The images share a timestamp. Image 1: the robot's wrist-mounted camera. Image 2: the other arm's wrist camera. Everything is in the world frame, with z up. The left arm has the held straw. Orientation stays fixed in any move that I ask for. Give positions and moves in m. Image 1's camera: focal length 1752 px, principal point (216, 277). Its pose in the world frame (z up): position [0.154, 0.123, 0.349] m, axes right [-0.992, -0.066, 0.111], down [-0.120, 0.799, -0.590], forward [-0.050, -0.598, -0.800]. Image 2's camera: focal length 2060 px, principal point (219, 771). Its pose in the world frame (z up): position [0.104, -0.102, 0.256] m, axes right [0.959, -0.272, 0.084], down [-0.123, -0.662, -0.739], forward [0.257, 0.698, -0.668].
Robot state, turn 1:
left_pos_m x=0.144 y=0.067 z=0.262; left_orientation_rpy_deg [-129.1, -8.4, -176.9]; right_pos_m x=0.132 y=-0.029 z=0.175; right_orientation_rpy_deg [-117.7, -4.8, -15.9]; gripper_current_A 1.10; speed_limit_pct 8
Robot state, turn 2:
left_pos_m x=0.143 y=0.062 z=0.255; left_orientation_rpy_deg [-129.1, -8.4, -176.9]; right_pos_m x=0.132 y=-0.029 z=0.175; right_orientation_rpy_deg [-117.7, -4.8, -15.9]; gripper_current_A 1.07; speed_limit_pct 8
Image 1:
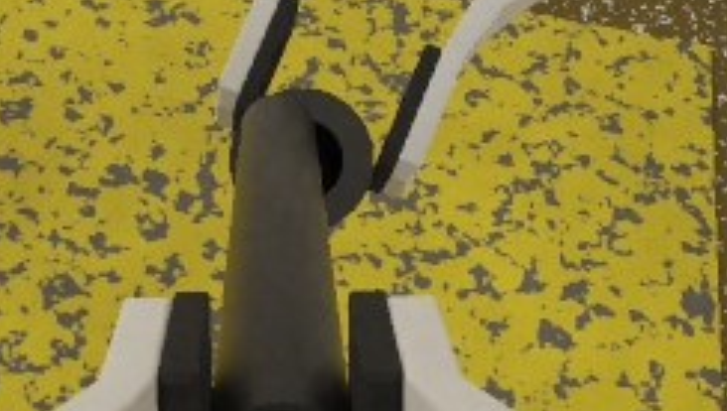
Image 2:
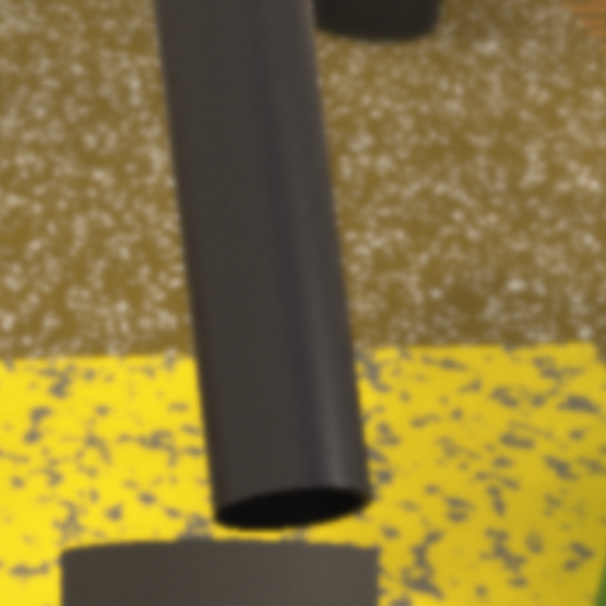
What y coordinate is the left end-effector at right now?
0.062 m
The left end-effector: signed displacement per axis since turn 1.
x=-0.001 y=-0.005 z=-0.007
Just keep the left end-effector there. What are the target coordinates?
x=0.143 y=0.062 z=0.255
